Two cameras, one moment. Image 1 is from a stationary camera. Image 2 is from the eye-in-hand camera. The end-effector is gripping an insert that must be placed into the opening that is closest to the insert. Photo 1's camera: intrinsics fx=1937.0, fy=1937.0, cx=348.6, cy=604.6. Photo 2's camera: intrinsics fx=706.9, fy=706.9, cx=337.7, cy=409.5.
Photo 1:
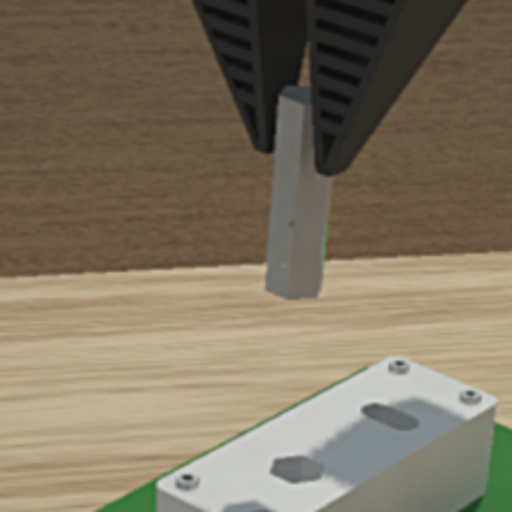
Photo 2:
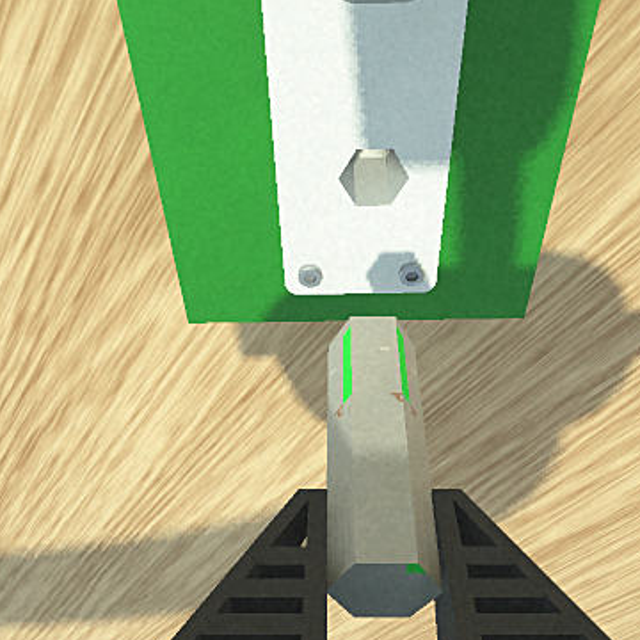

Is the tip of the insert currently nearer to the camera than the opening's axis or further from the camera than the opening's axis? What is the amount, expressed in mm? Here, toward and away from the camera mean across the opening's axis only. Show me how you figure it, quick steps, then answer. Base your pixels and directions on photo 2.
Photo 2: tip at [371, 346], opening at [373, 178]
Photo 1: tip at [293, 288], opening at [297, 469]
Let g be the gap along the axis, d the offset away from photo 2's camera, and s the offset to the right in photo 2
s ≈ -2.4 mm
In photo 2 it looks 24.0 mm out along the axis: 0.5 g + 0.87 d + 0.01 s = 24.0
In photo 1 it looks 38.0 mm out along the axis: 0.86 g - 0.43 d - 0.28 s = 38.0
Solving: g = 44.4 mm, d = 2.1 mm
So: further, 2.1 mm

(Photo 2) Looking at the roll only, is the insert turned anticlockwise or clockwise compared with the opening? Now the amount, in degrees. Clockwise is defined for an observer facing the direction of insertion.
clockwise, 1 deg

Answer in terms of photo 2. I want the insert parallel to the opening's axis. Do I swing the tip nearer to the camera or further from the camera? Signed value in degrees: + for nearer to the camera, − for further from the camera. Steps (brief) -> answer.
Tip at [371, 346]
30 mm back along its center line: [379, 506]
If it were straight, that would be at [381, 513]
The difference has a component of 7.2 px nearer to the camera
At about 4.62 px/mm, that's 7.2 / 4.62 = 1.6 mm
Its back end leans asin(1.6 / 30) = 3° that way, so its tip points further from the camera
So: 3

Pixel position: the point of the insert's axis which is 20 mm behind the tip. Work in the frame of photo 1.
[301, 198]

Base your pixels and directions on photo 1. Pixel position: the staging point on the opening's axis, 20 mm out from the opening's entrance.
[302, 390]

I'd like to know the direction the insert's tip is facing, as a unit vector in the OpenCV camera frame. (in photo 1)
[-0.09, 0.84, 0.53]

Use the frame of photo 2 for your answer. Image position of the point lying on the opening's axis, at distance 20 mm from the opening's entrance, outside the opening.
[378, 239]

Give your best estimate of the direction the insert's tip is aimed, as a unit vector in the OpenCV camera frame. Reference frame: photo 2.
[0.00, -0.71, 0.71]

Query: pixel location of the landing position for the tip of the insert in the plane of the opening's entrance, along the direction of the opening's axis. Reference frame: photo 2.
[362, 189]

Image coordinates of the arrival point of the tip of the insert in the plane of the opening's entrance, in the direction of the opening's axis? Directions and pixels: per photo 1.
[282, 469]

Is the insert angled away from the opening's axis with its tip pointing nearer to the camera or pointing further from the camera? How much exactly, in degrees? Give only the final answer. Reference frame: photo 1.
nearer, 3 deg

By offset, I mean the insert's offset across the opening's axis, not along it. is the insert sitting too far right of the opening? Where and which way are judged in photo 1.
no
